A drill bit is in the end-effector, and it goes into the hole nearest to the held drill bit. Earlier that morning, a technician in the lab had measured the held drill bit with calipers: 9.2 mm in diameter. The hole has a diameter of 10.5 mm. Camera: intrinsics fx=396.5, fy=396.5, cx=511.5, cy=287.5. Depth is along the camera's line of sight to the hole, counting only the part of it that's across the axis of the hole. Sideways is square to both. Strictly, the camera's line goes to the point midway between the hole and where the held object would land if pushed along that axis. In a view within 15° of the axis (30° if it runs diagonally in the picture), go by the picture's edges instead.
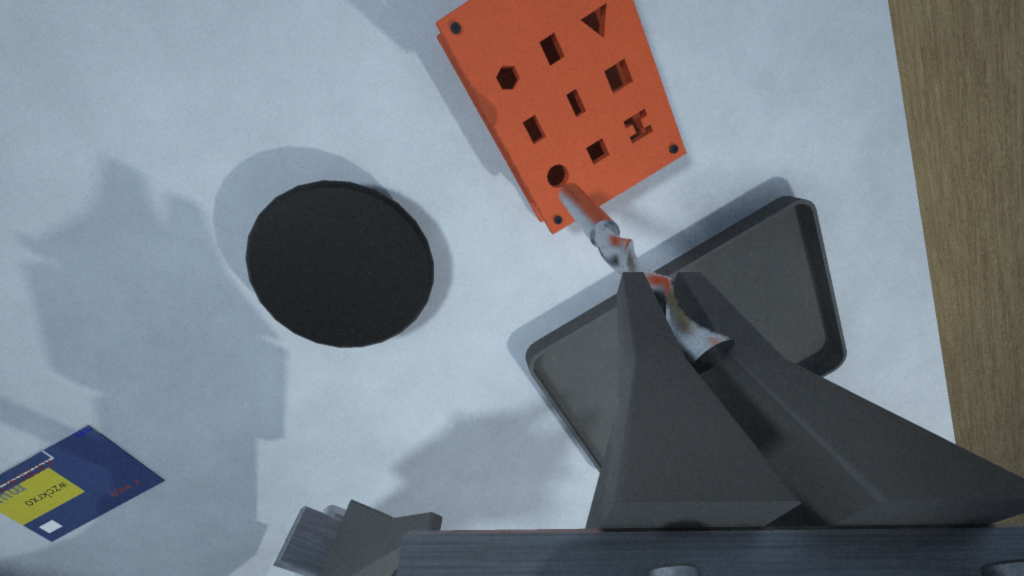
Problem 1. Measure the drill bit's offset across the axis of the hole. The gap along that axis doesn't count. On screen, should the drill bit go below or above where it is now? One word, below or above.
above

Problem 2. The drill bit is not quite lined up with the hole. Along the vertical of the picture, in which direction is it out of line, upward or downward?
Downward

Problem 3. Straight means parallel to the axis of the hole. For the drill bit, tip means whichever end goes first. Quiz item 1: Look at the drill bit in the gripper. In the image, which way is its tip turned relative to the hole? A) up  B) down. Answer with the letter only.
A

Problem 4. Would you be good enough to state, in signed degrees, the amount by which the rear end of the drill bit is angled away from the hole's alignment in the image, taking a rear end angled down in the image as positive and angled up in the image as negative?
+7°

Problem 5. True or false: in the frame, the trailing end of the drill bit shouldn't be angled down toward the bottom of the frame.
True

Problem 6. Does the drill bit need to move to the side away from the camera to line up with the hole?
Yes
